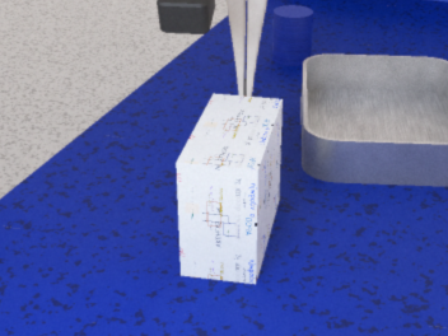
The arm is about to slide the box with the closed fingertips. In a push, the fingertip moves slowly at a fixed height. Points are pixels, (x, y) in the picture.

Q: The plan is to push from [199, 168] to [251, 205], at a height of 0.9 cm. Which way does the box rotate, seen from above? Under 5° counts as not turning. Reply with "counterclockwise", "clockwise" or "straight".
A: clockwise
